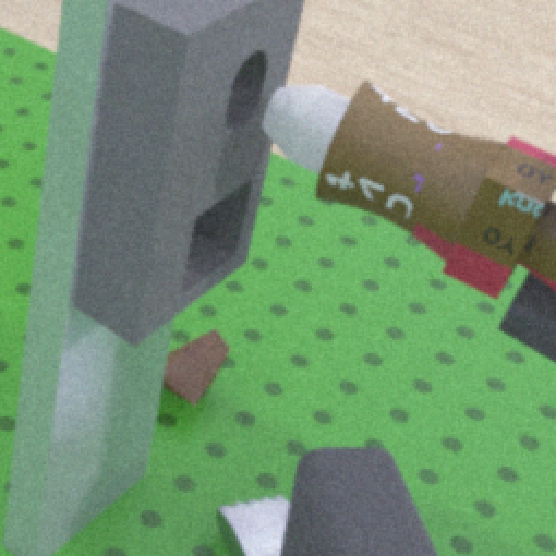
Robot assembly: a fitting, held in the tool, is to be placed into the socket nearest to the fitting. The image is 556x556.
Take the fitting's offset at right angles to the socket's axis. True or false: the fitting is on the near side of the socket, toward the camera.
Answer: False

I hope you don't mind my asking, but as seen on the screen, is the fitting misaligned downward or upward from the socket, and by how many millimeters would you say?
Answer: Downward, 0.7 mm

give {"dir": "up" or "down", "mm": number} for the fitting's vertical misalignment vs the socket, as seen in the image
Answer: {"dir": "down", "mm": 0.7}

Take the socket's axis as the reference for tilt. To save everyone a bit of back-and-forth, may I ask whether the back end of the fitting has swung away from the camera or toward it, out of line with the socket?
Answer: Away

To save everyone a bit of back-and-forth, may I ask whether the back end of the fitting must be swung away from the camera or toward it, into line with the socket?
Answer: Toward

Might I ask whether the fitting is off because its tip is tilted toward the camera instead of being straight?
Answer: Yes
